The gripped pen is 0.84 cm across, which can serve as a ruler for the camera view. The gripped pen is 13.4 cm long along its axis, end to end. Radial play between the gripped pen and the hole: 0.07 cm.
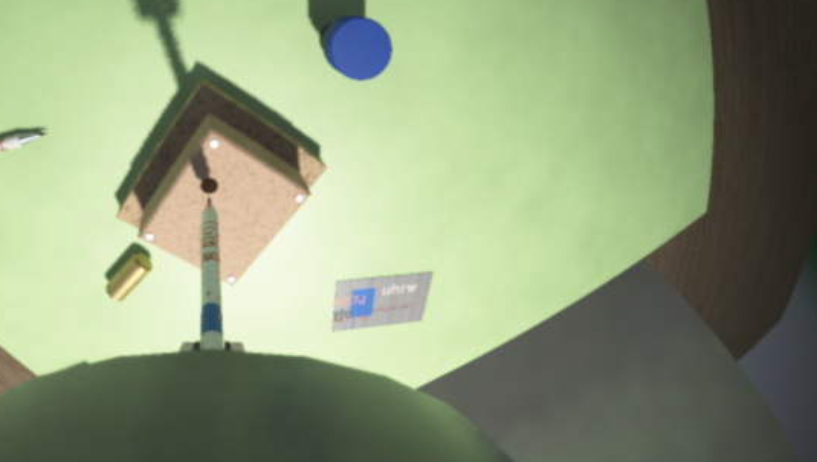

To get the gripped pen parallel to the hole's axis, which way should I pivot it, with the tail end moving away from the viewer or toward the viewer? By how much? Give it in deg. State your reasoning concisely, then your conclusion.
Leading end at (209,197)
50 mm back along its center line: (210,252)
If it were straight, that would be at (213,246)
The difference has a component of 5.6 px away from the viewer
At about 1.91 px/mm, that's 5.6 / 1.91 = 2.9 mm
Its tail end leans asin(2.9 / 50) = 3° that way, so its leading end points toward the viewer
Final answer: toward, 3°
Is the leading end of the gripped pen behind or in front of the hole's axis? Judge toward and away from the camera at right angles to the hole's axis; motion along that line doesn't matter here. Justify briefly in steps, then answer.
Leading end at (209,197), hole at (209,185)
Gap along the axis ≈ 5.3 mm
Pushed straight in, it lands at (208,193)
Its miss has a component of 7.2 px away from the viewer
Scale that way ≈ 1.66 px/mm
Offset = 7.2 / 1.66 = 4.3 mm
Final answer: behind
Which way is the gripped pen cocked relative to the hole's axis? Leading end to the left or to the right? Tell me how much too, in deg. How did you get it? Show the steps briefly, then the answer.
Leading end at (209,197)
50 mm back along its center line: (210,252)
If it were straight, that would be at (213,246)
The difference has a component of 3.5 px to the left
At about 2.27 px/mm, that's 3.5 / 2.27 = 1.5 mm
Its tail end leans asin(1.5 / 50) = 2° that way, so its leading end points to the right
Final answer: right, 2°
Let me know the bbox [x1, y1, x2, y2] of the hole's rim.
[200, 177, 218, 194]
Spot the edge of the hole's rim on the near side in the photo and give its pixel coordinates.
(208,177)
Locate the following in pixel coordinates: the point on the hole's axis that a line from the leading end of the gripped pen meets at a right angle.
(209,189)
